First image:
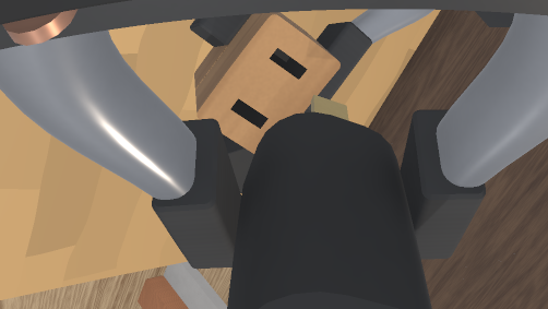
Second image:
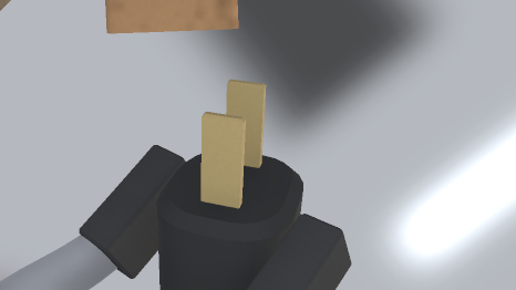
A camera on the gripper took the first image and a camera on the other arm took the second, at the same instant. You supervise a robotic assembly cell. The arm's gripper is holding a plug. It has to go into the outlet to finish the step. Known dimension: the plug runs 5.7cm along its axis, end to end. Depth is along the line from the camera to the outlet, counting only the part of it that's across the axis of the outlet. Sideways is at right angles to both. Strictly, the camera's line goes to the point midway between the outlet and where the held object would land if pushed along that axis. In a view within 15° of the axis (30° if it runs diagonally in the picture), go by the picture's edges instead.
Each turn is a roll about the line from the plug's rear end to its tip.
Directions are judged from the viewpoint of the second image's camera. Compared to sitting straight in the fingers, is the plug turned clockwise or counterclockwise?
Counterclockwise
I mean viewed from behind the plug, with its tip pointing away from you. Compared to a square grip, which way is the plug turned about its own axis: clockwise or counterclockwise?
Clockwise
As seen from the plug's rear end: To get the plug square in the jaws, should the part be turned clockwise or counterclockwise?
Counterclockwise
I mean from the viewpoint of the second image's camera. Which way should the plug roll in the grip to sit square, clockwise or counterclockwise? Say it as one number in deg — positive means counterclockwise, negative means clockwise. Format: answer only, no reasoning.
-23
